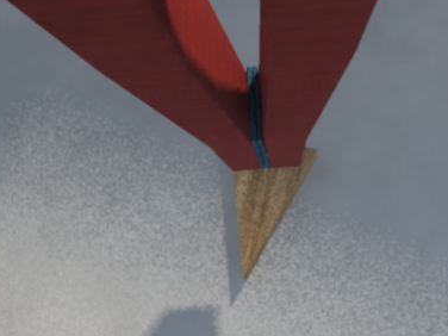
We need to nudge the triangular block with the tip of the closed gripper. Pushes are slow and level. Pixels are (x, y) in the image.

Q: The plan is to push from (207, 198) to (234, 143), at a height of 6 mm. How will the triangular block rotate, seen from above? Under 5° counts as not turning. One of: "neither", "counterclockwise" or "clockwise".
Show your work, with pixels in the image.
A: In the image, it goes mostly up.
The center of mass is at (265, 189).
The push's line passes left of the center of mass.
Pushing up, left of the center of mass, turns it clockwise.
Answer: clockwise
